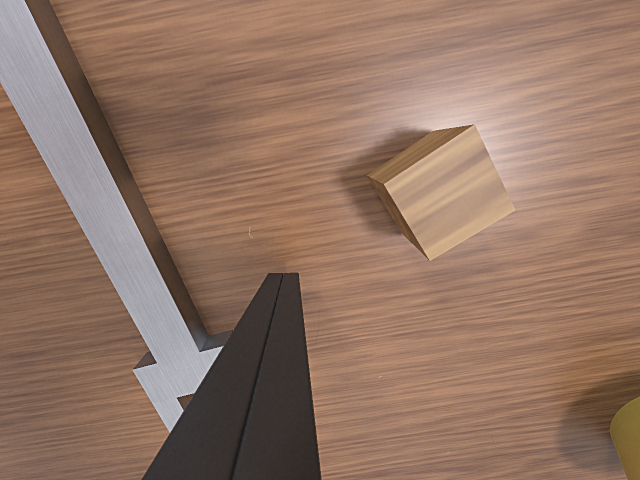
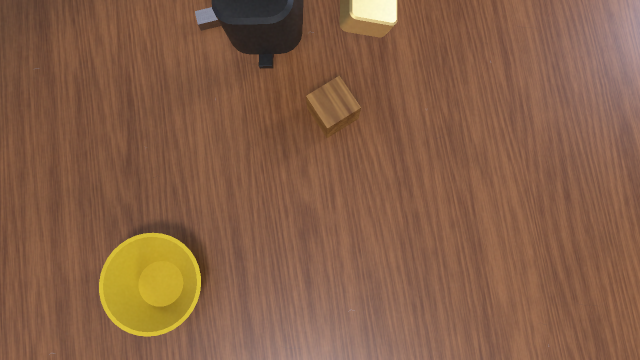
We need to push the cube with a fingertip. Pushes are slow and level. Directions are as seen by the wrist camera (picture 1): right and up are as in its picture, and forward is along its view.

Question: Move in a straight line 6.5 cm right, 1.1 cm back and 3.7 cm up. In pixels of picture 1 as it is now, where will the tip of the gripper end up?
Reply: (427, 200)

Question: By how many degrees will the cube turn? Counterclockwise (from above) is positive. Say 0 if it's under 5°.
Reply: 28
